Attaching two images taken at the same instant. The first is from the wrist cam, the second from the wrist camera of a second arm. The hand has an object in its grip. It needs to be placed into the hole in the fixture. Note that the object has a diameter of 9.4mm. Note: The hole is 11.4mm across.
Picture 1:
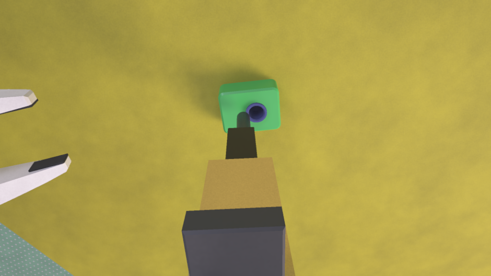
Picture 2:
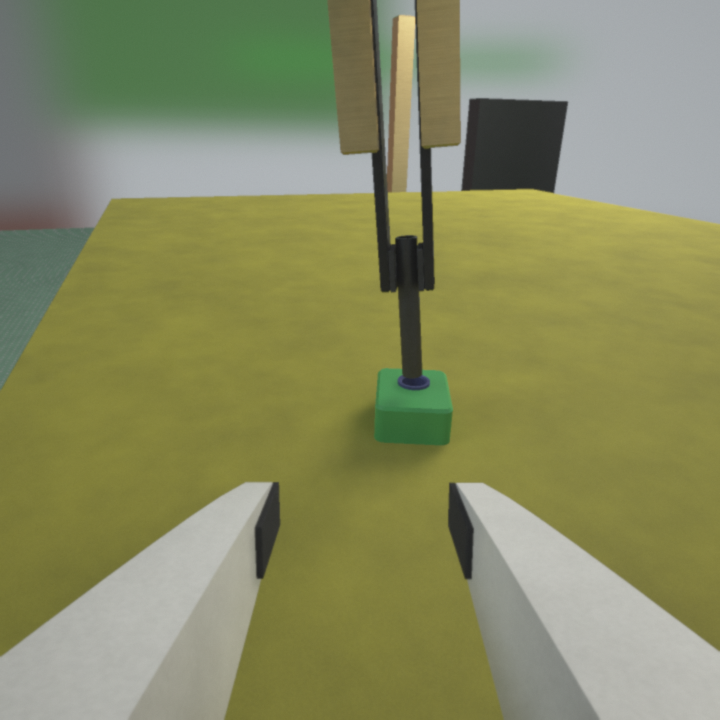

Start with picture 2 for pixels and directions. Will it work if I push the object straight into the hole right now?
Not yet. Swing the object's rear end 6° to the right, pivoting on its tip. Move the object 0.8 mm to the right and 9.6 mm further from the camera. Then slide it straight in.
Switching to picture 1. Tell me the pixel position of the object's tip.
(243, 117)
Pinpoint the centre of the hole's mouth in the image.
(256, 113)
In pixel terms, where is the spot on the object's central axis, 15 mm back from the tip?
(243, 126)
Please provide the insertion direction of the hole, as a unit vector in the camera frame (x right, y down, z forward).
[-0.01, -0.52, 0.85]
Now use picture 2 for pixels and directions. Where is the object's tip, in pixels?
(412, 374)
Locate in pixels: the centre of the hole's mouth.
(413, 380)
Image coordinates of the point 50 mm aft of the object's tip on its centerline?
(407, 267)
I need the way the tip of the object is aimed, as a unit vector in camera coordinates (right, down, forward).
[0.08, 0.92, 0.37]
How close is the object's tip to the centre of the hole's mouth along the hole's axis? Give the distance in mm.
7.6 mm
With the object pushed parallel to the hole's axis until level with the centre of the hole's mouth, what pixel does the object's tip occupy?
(411, 389)
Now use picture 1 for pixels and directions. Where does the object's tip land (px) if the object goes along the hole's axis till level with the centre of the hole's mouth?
(243, 112)
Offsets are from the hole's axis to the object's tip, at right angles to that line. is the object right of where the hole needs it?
no
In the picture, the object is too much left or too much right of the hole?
Too much left
